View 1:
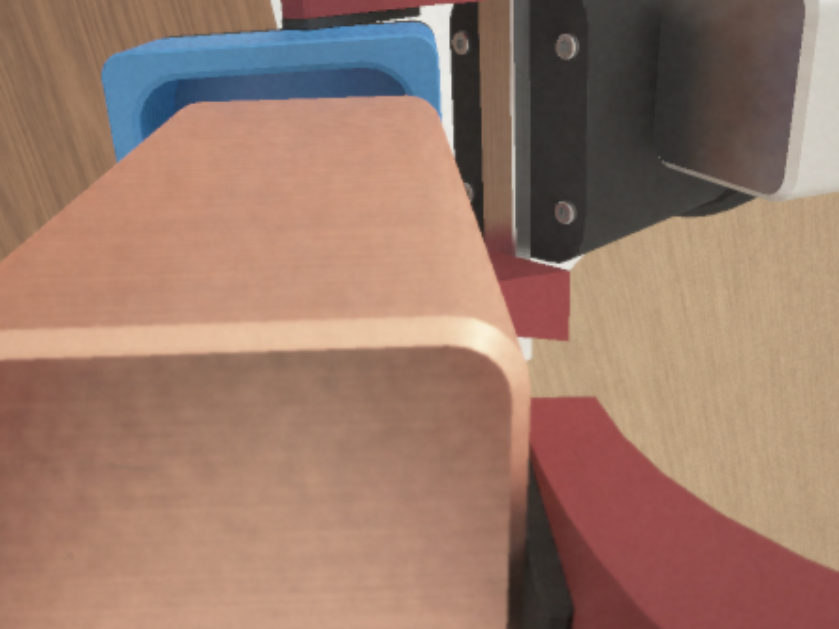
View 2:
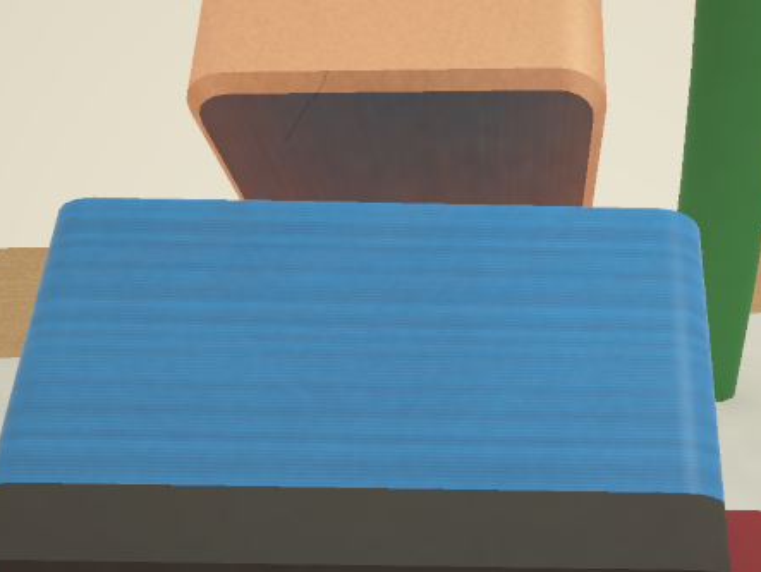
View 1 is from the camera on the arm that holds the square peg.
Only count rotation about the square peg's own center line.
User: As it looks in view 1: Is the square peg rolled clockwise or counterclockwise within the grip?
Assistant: counterclockwise

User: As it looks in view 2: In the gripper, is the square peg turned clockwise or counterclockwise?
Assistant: clockwise

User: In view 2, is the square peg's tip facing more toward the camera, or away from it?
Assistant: toward
